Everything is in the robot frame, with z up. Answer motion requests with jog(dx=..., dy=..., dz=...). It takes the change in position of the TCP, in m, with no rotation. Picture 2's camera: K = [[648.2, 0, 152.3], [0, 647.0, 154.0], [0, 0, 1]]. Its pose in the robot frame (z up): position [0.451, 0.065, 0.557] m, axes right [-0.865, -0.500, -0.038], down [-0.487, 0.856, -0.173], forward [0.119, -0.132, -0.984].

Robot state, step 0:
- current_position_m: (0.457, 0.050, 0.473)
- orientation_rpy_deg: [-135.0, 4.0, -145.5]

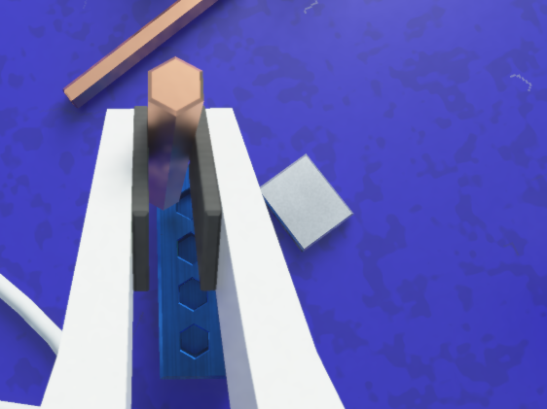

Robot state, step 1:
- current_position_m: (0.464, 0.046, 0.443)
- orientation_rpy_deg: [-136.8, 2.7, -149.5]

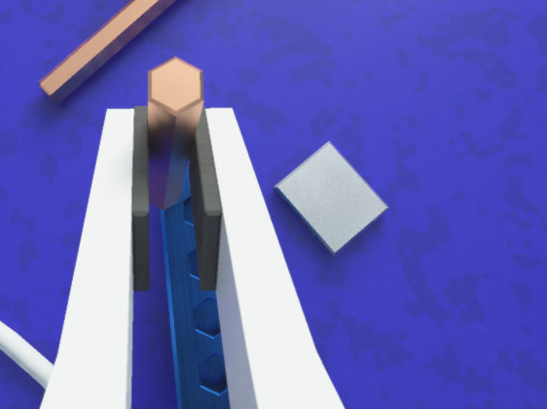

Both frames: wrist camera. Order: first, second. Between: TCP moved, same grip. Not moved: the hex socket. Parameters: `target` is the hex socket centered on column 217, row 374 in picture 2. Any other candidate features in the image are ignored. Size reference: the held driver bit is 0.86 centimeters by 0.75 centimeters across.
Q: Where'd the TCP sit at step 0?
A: (0.457, 0.050, 0.473)
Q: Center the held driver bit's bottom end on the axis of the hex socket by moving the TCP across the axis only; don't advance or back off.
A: jog(dx=-0.032, dy=0.031, dz=0.000)
